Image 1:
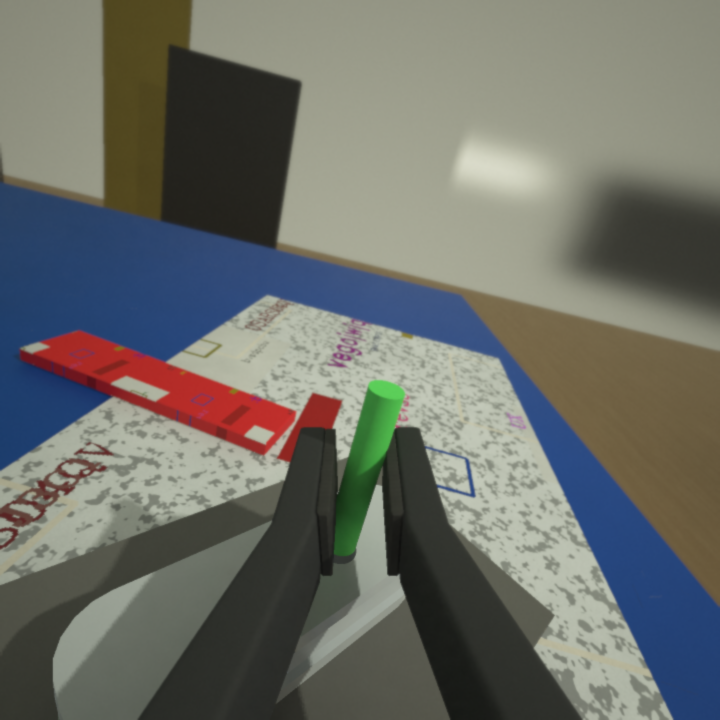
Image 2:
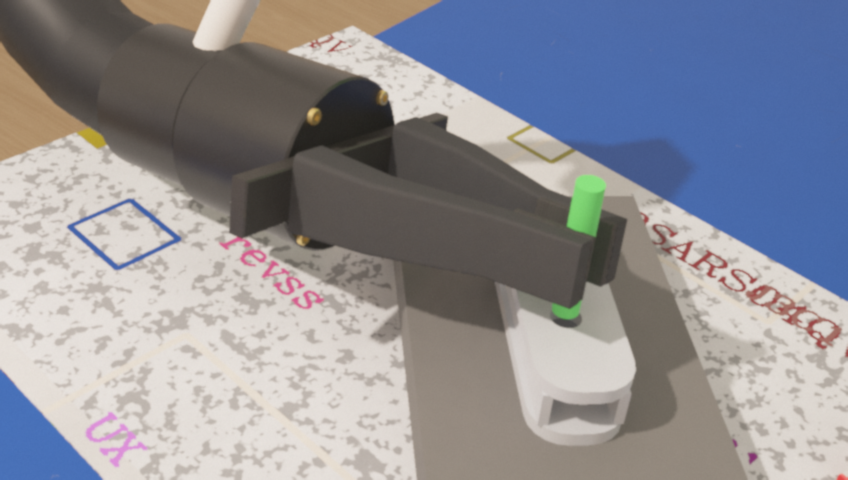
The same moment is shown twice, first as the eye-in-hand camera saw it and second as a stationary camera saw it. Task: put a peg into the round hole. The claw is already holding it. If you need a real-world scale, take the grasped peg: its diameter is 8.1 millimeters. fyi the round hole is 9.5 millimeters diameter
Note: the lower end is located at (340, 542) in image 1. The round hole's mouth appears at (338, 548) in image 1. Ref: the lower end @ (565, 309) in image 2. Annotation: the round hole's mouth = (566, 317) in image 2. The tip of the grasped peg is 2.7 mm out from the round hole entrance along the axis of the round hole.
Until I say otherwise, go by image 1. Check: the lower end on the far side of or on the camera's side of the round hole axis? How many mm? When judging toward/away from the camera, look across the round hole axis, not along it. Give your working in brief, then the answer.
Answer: Image 1: lower end at (340, 542), round hole at (338, 548)
Image 2: lower end at (565, 309), round hole at (566, 317)
Let g be the gap along the axis, d the offset away from image 1's camera, and s the offset to the right in image 1
s ≈ 0.1 mm
In image 1 it looks 1.4 mm out along the axis: 0.68 g + 0.73 d = 1.4
In image 2 it looks 2.2 mm out along the axis: 0.75 g - 0.38 d - 0.54 s = 2.2
Solving: g = 2.7 mm, d = -0.6 mm
Final answer: camera's side, 0.6 mm
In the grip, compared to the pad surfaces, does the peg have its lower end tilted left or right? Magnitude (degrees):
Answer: left, 14 degrees
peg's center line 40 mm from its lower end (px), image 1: (380, 410)
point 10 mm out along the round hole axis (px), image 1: (347, 519)
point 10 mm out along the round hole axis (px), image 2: (571, 291)
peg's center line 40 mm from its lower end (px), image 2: (587, 199)
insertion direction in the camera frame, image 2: [-0.07, 0.78, 0.62]
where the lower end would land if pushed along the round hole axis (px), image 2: (564, 316)
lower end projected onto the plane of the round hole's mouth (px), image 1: (338, 550)
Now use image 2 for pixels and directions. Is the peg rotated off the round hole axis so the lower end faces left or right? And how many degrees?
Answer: 0 degrees
